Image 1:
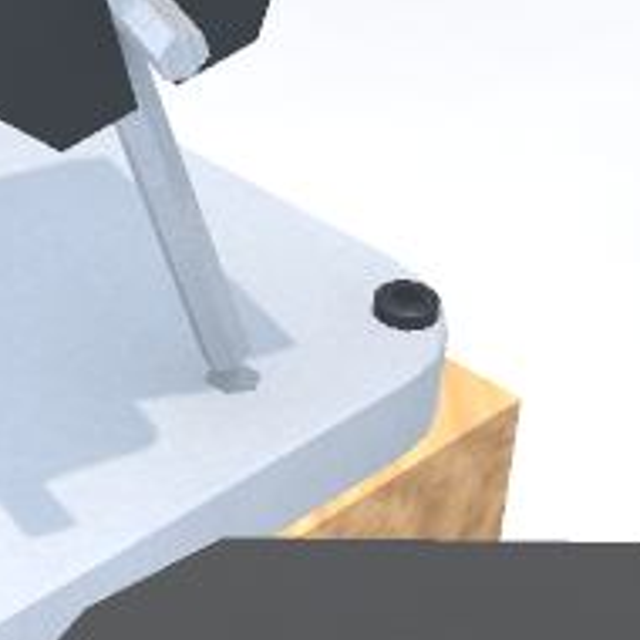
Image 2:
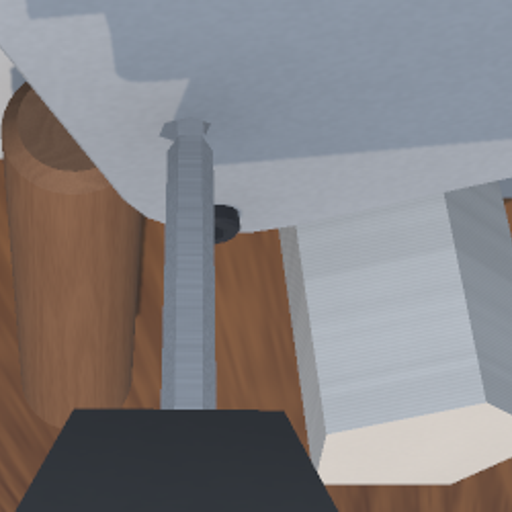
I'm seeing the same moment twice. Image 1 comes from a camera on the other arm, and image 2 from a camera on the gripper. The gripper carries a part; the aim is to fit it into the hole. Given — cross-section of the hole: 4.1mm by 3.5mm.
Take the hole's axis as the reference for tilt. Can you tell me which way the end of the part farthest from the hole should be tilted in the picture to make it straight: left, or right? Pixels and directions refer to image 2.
Right
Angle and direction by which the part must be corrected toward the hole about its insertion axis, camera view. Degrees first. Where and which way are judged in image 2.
19° counterclockwise
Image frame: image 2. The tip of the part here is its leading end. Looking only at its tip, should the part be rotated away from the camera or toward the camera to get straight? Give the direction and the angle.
Toward the camera, 23°
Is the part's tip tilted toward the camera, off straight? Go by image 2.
No.
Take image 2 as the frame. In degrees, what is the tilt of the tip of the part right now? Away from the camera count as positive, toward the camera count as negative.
+23°
